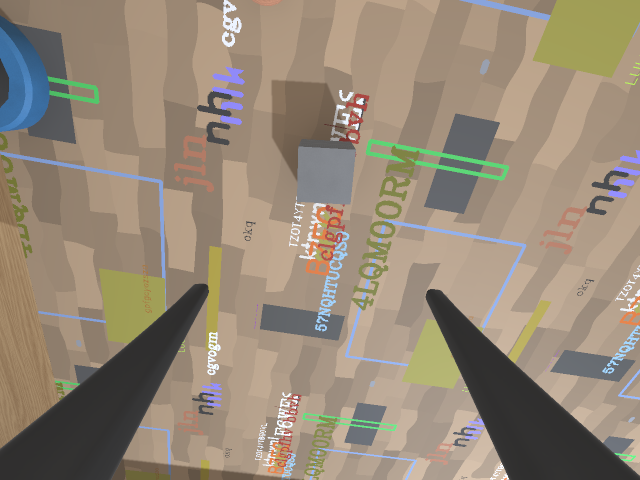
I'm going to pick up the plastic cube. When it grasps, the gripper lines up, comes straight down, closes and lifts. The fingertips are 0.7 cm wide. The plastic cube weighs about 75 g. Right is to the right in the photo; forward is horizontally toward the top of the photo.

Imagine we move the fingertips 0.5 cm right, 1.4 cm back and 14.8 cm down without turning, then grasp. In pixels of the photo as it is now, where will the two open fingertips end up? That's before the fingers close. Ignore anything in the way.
[272, 206] and [378, 209]

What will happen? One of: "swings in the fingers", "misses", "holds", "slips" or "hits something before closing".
misses
